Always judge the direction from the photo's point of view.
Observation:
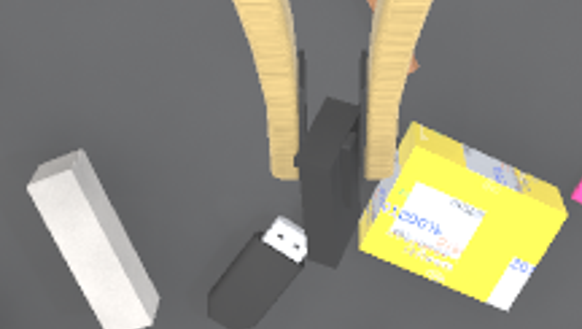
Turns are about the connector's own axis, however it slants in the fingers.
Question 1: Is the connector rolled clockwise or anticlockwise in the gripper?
Clockwise
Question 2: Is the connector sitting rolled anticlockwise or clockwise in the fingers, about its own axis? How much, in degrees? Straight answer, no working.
22° clockwise
